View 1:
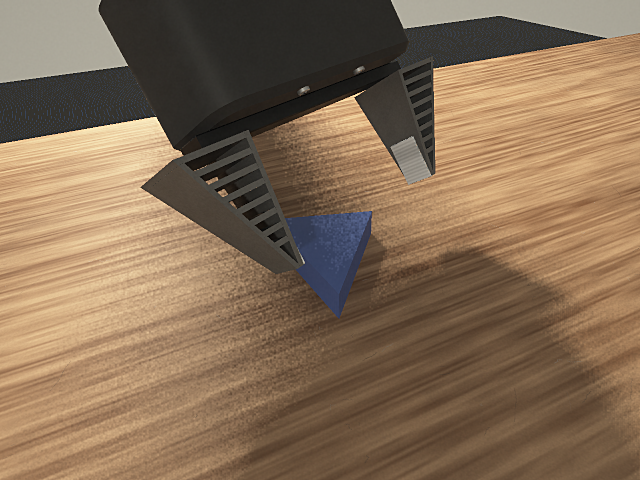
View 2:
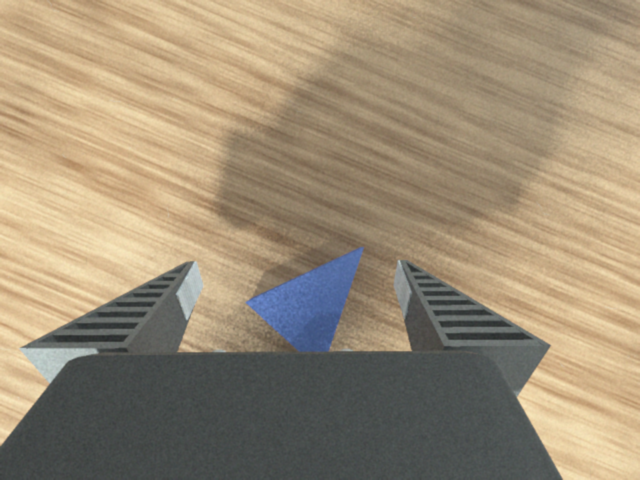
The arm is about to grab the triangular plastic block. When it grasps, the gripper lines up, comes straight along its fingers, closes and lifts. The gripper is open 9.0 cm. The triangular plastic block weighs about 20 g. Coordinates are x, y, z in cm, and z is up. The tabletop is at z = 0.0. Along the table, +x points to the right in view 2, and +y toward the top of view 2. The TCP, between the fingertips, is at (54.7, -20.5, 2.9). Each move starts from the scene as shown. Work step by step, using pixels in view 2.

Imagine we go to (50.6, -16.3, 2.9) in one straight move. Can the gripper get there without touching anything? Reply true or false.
Path of the gripper's tip: (297, 273) to (209, 182)
Height above the table: 2.9 cm to 2.9 cm
Nothing is in the way.
Answer: true

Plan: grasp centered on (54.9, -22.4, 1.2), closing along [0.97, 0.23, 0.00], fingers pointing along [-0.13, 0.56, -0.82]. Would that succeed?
Open fingertips: (218, 327) and (387, 287)
Their height above the table: 1.2 cm
Way in: clear.
The fingers overlap it by 0.8 cm from their tips.
They meet a corner or a slope.
That's too steep for friction to hold.
Answer: No

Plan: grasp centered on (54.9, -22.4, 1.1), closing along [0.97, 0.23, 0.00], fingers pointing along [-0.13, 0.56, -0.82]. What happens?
Open fingertips: (218, 327) and (387, 287)
Their height above the table: 1.1 cm
Way in: clear.
The fingers overlap it by 0.8 cm from their tips.
They meet a corner or a slope.
That's too steep for friction to hold.
Answer: It slips out of the fingers as they lift.
